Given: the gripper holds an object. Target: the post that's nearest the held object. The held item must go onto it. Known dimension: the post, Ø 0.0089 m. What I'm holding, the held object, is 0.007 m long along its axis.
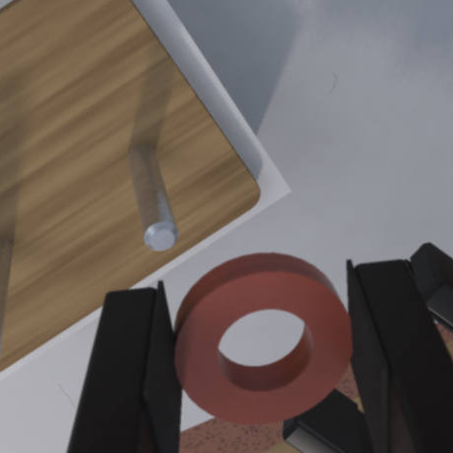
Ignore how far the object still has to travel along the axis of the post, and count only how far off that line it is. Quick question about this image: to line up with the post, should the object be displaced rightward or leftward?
It should be displaced leftward.
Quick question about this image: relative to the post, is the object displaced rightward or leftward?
It's displaced rightward.
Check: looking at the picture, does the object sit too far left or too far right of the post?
Too far right
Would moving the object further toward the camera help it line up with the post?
No
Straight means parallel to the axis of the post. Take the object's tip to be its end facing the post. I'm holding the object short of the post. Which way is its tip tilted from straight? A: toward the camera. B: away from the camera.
B
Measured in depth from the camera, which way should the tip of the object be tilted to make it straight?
Toward the camera
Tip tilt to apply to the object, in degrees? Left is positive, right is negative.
+5°
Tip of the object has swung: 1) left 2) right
2
